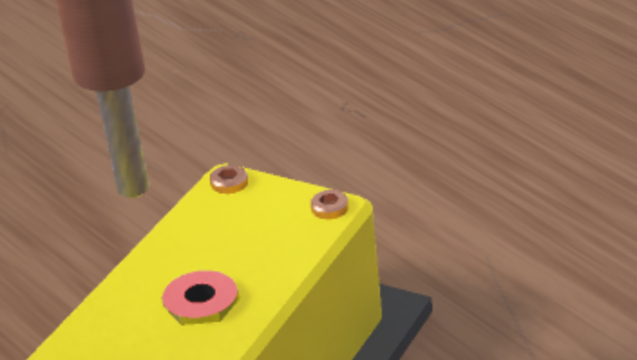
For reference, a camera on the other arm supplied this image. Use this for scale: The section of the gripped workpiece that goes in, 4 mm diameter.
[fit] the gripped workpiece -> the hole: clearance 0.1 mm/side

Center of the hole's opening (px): (199, 293)
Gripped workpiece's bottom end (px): (134, 191)
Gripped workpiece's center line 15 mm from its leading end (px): (113, 93)
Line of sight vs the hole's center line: 51 degrees
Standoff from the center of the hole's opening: 20.0 mm
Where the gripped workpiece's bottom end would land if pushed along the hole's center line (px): (158, 308)
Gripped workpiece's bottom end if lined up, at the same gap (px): (178, 177)
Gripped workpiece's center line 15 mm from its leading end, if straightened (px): (113, 93)

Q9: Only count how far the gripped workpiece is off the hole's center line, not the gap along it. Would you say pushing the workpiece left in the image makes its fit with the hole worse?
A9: Yes

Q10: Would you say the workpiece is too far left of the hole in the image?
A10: Yes

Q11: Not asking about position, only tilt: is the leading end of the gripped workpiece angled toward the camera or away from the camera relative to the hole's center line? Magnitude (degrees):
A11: 0 degrees

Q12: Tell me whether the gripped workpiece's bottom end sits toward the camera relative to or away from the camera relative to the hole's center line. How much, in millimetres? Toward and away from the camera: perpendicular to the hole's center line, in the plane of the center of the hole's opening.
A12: 1.6 mm toward

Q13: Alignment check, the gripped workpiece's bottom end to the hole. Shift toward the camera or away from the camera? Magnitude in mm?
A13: 1.6 mm away
